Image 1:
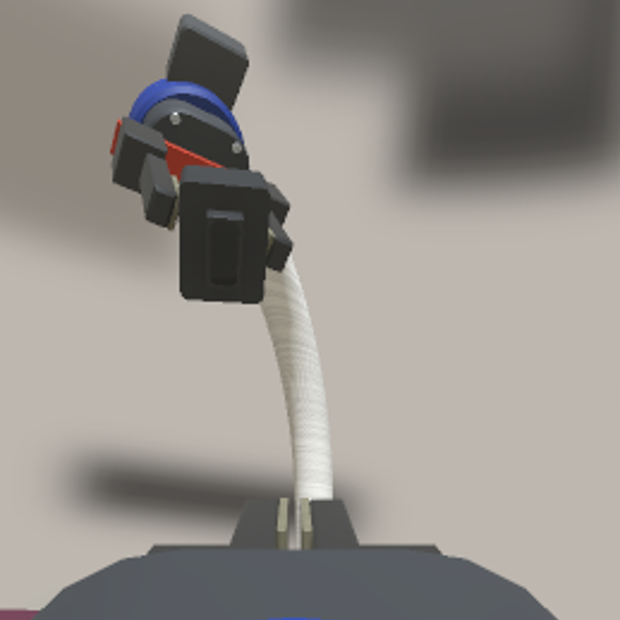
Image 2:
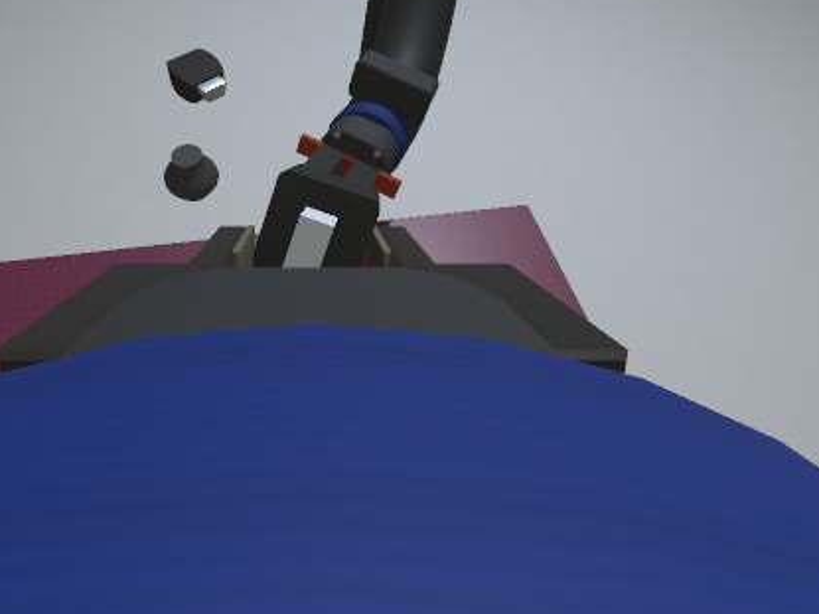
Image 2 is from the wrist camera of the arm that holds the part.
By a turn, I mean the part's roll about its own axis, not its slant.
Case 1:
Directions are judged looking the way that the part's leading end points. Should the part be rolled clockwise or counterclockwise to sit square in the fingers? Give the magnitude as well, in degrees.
Counterclockwise, 19°

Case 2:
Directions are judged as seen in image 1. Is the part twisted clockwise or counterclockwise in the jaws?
Counterclockwise

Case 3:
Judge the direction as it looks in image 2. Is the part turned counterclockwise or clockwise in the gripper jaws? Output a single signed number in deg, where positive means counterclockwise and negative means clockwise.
-19
